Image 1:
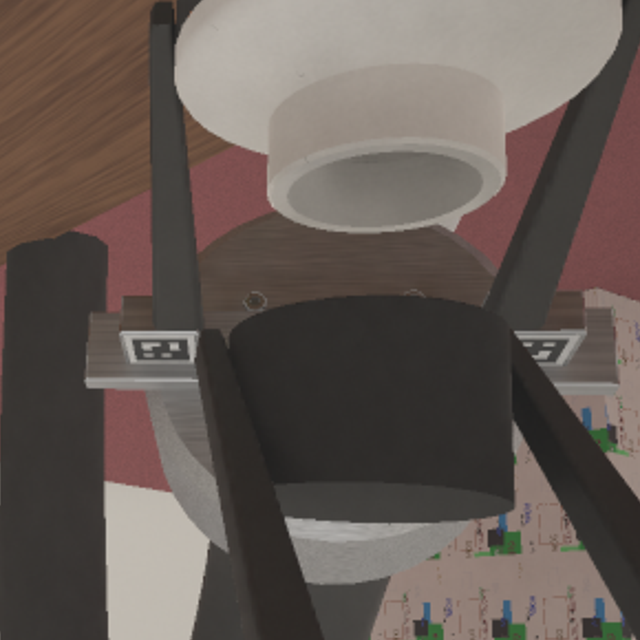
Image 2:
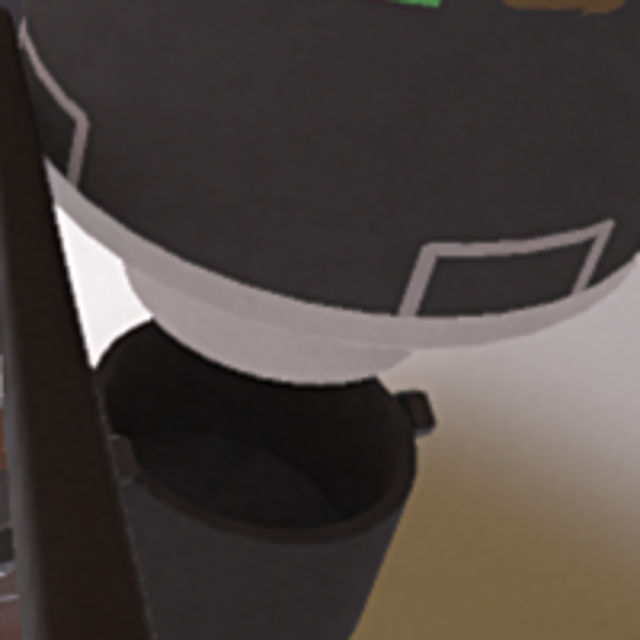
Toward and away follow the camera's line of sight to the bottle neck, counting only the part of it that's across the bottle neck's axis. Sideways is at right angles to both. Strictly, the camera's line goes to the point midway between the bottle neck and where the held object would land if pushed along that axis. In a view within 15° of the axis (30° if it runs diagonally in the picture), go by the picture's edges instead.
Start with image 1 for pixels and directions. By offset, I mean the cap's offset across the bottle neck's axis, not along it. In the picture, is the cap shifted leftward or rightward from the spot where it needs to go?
It's shifted leftward.
